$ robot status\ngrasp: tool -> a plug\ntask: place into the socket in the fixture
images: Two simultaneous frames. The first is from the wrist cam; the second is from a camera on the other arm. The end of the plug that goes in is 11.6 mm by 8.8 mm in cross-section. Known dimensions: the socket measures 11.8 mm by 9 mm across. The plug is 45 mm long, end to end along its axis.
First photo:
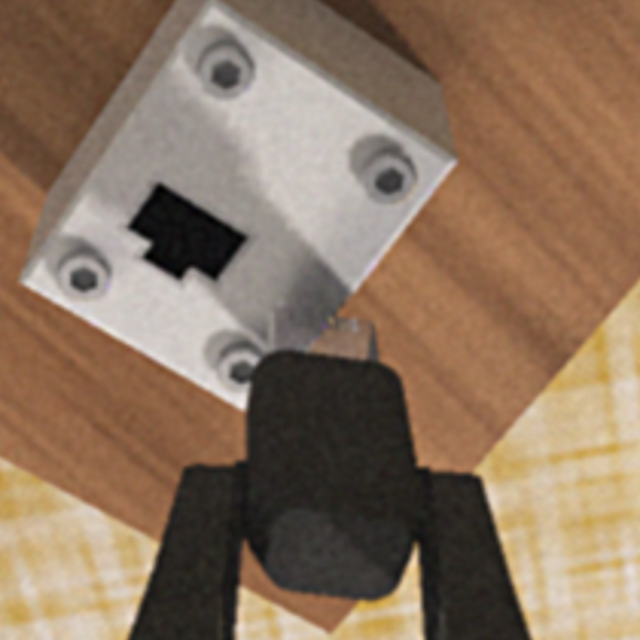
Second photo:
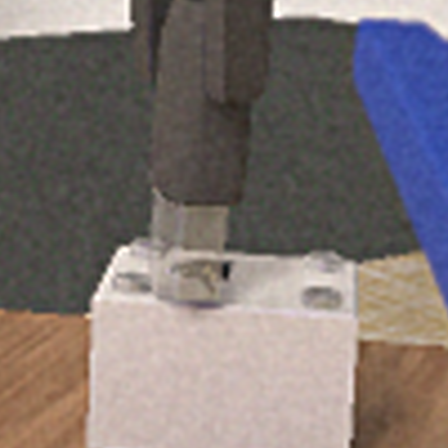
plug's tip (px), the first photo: (318, 338)
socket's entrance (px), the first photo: (187, 232)
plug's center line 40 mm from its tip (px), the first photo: (335, 528)
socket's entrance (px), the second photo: (208, 269)
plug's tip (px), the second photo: (185, 289)
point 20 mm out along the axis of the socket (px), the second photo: (214, 148)
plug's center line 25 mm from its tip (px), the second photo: (200, 128)
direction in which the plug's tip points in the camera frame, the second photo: [-0.07, 0.98, 0.18]
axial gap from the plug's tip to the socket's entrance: 2 mm
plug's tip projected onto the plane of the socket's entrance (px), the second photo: (184, 301)
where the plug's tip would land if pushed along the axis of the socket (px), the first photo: (318, 331)
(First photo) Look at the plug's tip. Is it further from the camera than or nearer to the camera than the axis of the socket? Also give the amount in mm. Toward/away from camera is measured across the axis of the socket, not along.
further, 12 mm
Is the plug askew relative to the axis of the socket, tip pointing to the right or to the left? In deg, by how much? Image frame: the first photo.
left, 1 degree
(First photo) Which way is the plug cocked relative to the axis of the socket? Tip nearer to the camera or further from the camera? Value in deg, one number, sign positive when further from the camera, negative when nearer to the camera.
2
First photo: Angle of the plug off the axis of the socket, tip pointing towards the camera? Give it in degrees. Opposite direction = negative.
-2
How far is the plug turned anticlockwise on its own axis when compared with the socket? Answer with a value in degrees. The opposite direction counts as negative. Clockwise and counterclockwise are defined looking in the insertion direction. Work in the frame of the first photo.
24
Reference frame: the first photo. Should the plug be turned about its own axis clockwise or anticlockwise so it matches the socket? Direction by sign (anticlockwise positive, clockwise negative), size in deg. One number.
-24
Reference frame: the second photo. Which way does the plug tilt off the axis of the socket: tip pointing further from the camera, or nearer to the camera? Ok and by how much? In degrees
0 degrees
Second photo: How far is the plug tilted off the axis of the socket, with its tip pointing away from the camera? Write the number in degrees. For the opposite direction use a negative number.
0
